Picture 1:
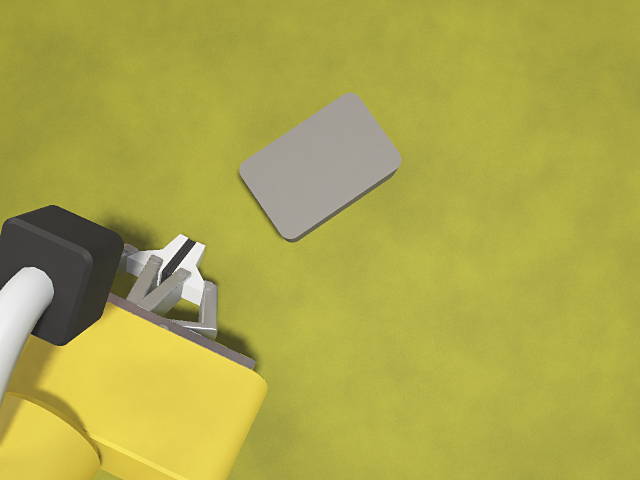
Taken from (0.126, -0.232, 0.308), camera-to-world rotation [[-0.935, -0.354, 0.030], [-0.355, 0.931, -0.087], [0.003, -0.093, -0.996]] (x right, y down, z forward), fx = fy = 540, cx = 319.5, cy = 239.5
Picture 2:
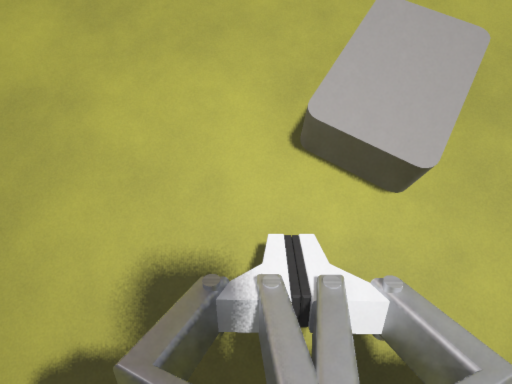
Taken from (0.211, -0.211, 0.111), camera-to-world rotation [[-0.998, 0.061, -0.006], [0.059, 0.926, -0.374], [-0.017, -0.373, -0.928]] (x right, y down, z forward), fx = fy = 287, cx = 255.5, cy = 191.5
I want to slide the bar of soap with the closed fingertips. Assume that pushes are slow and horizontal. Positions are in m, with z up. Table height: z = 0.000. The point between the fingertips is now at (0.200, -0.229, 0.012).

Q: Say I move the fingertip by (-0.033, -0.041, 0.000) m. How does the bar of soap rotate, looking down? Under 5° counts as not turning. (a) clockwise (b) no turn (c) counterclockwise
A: b
